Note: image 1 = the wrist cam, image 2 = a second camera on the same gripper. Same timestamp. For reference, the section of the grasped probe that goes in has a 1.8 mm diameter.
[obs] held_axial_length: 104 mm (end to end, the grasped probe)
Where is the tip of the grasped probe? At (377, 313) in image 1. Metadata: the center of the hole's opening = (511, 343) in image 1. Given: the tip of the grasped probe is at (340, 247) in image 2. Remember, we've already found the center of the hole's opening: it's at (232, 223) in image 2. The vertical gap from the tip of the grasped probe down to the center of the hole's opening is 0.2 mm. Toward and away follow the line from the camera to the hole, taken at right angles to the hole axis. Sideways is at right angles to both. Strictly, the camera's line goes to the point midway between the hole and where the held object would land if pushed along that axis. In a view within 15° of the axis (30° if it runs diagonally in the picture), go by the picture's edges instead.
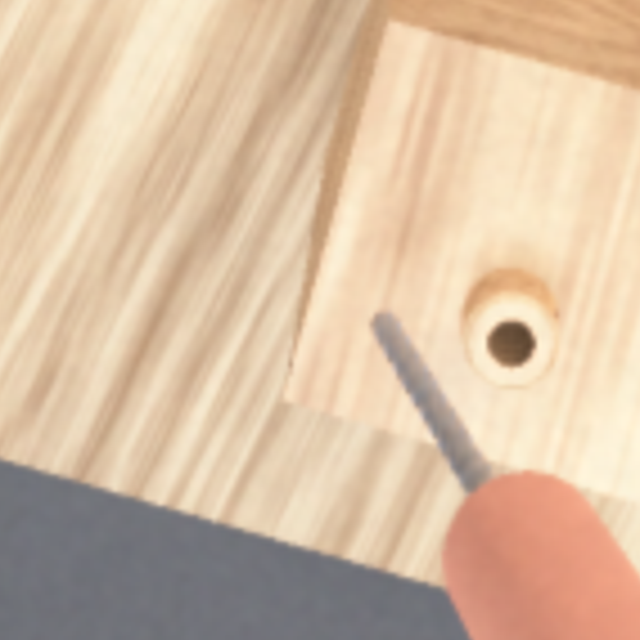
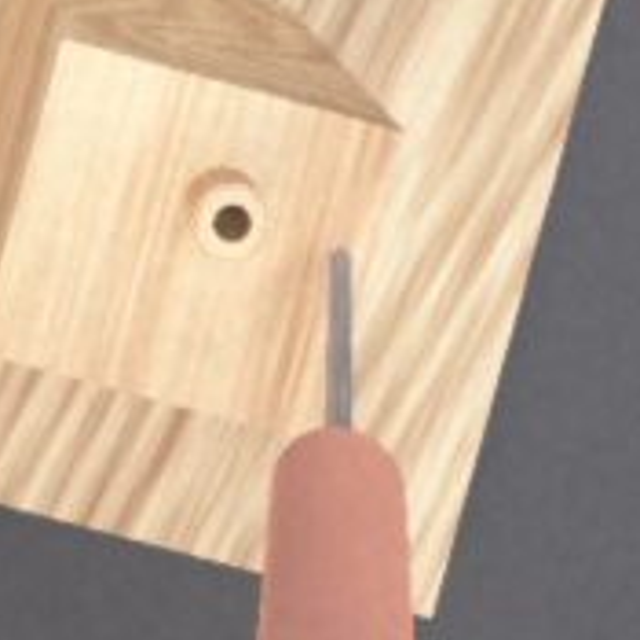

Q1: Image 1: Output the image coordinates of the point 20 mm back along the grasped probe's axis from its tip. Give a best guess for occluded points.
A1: (438, 414)
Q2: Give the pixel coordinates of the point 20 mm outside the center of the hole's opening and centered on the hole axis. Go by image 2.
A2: (277, 307)
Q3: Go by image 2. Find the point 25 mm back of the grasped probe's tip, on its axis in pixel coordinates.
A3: (339, 380)
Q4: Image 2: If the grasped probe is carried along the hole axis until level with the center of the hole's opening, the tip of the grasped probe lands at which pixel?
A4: (340, 247)
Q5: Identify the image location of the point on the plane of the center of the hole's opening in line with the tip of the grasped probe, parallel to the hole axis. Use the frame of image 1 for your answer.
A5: (377, 312)
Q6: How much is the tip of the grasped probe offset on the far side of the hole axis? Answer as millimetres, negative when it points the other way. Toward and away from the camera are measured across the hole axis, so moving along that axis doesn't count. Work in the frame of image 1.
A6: -2
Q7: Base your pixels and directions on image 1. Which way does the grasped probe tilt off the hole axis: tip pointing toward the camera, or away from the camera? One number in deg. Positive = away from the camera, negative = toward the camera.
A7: +3.6
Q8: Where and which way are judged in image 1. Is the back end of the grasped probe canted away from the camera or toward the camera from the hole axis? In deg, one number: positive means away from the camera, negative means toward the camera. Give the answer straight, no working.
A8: -3.6
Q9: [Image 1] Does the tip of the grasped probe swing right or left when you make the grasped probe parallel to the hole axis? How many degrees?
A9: 11.5° right
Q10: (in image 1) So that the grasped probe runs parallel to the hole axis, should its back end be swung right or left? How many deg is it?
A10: 11.5° left
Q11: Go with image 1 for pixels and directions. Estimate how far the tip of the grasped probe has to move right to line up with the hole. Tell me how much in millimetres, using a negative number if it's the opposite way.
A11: +8
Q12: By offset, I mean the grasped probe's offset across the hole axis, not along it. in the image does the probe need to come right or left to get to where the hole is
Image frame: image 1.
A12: right
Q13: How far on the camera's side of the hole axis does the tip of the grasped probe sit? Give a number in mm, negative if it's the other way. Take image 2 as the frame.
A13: -6
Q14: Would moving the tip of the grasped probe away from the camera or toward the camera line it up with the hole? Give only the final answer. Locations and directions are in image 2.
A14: Toward
